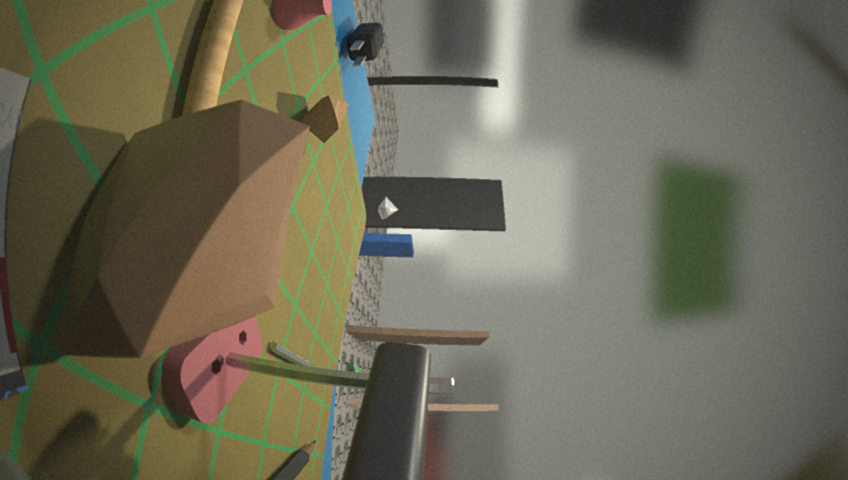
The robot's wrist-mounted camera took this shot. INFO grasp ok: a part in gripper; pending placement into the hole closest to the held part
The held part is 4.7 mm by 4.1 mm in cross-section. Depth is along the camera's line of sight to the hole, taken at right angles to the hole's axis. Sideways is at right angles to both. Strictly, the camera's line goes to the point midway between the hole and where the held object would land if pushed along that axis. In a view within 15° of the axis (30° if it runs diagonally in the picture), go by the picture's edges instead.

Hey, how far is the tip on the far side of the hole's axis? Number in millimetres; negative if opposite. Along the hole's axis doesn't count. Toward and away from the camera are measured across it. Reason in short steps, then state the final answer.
Tip at [229, 359], hole at [216, 367]
Gap along the axis ≈ 2.3 mm
Pushed straight in, it lands at [223, 358]
Its miss has a component of 5.3 px to the far side
Scale that way ≈ 1.93 px/mm
Offset = 5.3 / 1.93 = 2.7 mm
Answer: +2.7
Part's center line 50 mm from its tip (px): [393, 383]
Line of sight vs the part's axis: 55°
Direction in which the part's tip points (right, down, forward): [-1.00, -0.03, 0.04]
